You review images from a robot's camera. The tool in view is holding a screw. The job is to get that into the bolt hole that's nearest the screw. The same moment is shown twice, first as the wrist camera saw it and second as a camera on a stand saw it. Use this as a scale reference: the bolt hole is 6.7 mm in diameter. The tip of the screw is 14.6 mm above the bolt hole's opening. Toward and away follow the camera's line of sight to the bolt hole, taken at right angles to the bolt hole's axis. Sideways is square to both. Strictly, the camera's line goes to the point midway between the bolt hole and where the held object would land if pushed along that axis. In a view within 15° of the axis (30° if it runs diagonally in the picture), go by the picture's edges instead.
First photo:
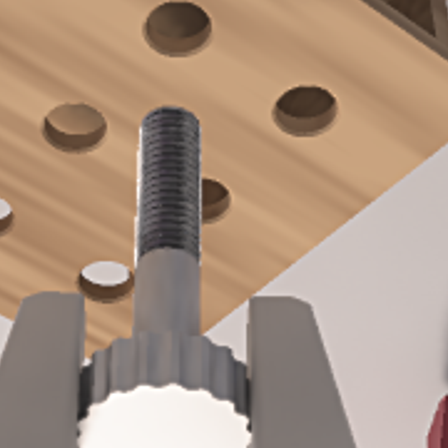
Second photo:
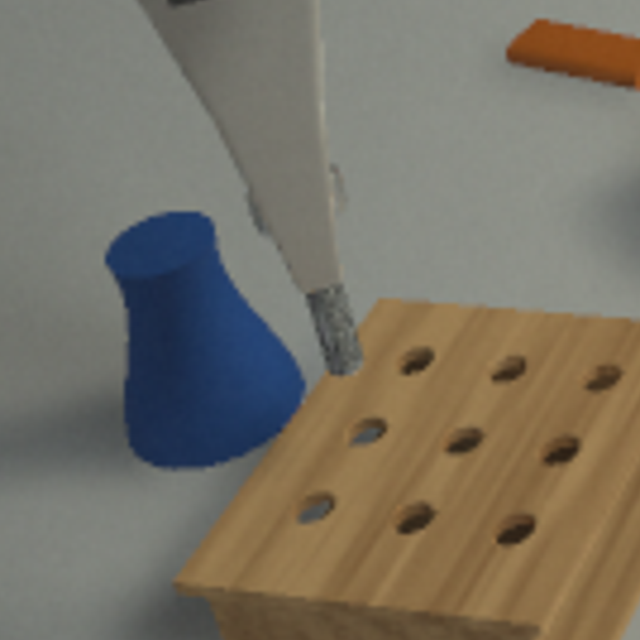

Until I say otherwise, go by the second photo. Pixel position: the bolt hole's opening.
(365, 430)
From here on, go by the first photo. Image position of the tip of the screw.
(170, 126)
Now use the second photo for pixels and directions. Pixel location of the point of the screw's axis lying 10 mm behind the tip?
(332, 318)
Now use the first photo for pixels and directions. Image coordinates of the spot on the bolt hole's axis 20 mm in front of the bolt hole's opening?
(178, 165)
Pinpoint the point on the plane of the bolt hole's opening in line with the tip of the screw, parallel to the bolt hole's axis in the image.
(170, 29)
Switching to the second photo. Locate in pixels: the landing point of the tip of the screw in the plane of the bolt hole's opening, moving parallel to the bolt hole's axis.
(366, 433)
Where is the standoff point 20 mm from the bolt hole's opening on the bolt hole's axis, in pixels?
(337, 337)
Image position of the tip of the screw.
(346, 365)
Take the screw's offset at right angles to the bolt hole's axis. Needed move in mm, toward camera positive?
-0.8 mm
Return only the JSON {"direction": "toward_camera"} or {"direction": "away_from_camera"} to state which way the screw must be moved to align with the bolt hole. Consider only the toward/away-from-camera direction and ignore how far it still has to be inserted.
{"direction": "away_from_camera"}
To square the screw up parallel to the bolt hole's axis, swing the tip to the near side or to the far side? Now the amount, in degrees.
1 degree to the near side
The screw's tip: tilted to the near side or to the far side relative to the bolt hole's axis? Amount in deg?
1 degree to the far side
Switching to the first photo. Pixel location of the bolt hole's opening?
(178, 29)
